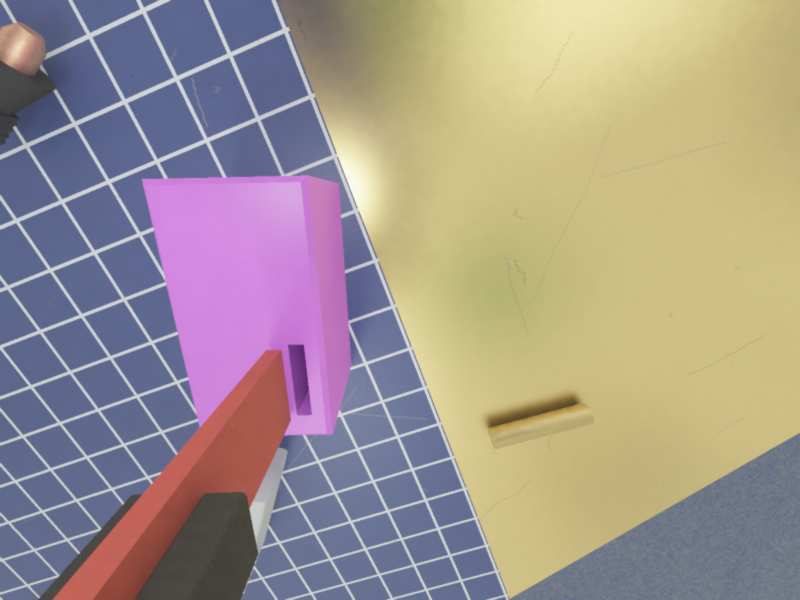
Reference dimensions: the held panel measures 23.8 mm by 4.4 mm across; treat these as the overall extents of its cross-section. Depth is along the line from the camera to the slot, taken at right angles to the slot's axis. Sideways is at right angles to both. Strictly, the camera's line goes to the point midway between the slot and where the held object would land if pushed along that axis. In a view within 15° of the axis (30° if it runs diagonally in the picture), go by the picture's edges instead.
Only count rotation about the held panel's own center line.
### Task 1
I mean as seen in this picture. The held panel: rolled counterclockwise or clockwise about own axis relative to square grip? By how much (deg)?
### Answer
0.0°
